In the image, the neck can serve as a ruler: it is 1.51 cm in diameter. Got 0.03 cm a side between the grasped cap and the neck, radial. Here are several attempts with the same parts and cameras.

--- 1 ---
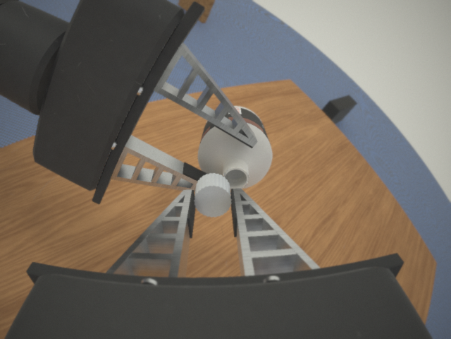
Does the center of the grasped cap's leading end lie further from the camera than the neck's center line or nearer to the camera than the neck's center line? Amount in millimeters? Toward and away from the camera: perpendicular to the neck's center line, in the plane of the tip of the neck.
4.8 mm further
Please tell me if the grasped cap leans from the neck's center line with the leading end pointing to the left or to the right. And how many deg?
3 degrees left

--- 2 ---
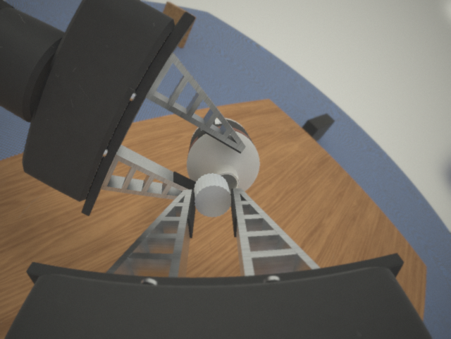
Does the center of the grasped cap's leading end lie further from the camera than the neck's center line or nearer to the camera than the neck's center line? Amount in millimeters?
0.5 mm further
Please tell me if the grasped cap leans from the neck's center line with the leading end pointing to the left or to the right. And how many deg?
3 degrees left

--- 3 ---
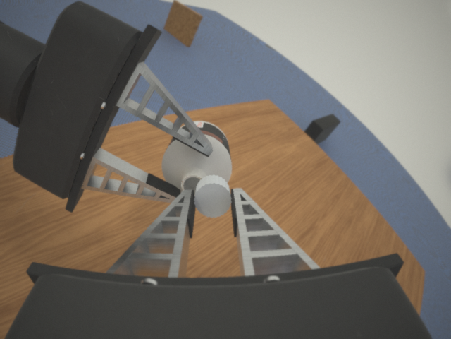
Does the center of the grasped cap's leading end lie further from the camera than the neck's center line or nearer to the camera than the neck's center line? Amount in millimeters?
2.5 mm nearer

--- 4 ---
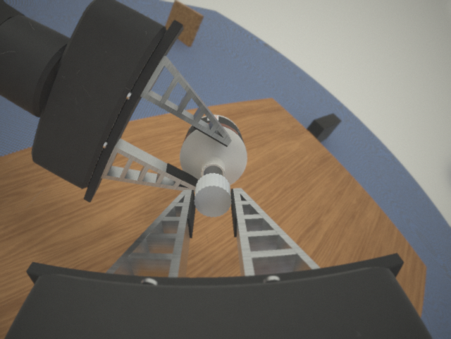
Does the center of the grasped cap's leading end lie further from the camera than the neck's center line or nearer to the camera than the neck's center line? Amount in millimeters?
0.0 mm
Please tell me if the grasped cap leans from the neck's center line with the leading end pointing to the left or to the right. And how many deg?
0 degrees

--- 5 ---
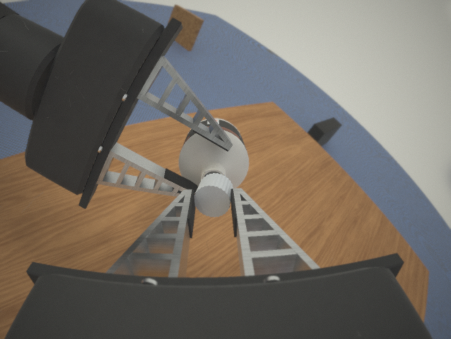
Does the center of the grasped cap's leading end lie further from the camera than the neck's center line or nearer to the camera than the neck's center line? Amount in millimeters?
0.1 mm further
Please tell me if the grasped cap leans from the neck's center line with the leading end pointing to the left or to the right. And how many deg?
10 degrees right

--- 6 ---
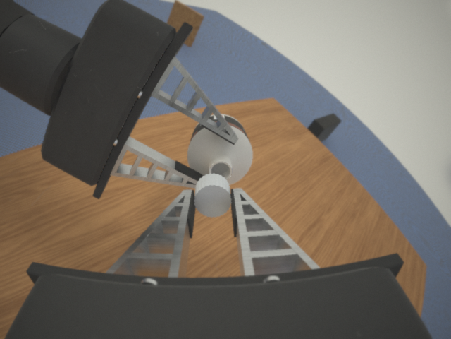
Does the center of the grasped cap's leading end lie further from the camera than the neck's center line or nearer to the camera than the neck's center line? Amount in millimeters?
0.2 mm nearer
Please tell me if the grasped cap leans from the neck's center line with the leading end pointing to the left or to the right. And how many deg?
1 degree left

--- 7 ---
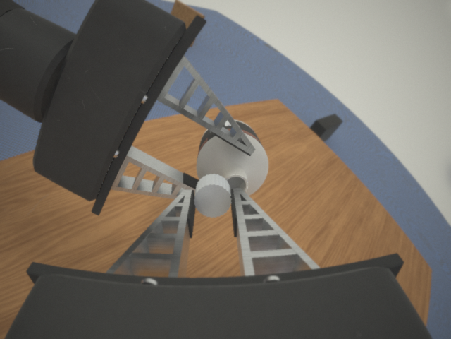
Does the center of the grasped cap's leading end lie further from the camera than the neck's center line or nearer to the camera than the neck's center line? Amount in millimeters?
0.9 mm nearer
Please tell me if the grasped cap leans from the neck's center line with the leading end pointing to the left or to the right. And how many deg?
0 degrees

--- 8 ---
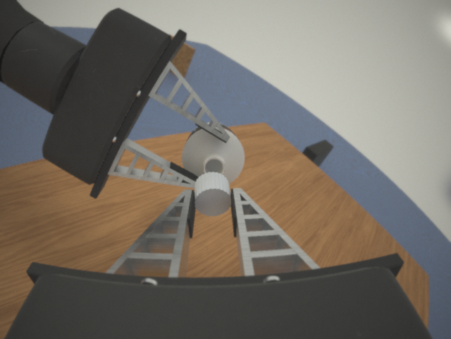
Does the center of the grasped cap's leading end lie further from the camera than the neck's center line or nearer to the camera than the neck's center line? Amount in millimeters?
1.3 mm further
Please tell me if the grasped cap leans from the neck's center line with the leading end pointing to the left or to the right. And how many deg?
1 degree left
